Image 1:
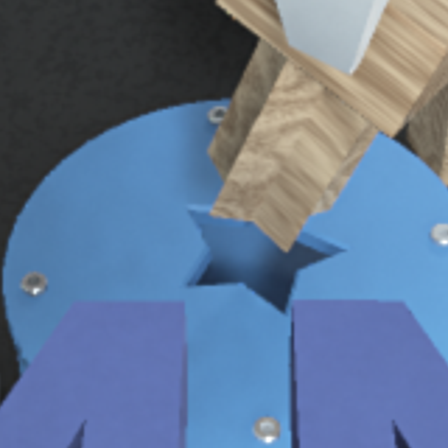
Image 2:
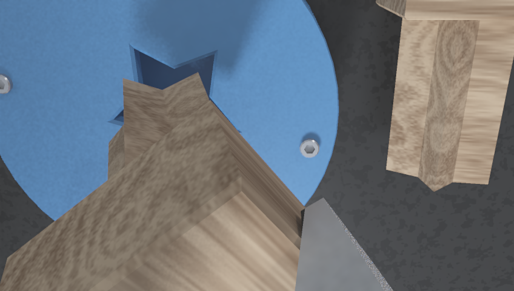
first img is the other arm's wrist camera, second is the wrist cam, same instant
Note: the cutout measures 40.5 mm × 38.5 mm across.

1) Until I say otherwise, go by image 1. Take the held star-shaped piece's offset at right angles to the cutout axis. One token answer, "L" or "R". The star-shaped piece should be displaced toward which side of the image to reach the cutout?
L
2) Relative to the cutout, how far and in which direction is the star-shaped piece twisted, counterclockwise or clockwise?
It's twisted 3° counterclockwise.
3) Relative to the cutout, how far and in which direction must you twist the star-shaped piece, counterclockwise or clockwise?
Twist it 3° clockwise.
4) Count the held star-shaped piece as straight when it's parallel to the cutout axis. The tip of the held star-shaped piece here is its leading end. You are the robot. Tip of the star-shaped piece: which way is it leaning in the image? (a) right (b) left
b
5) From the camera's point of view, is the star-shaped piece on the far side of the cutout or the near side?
The far side
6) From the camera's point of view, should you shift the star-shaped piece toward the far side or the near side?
The near side
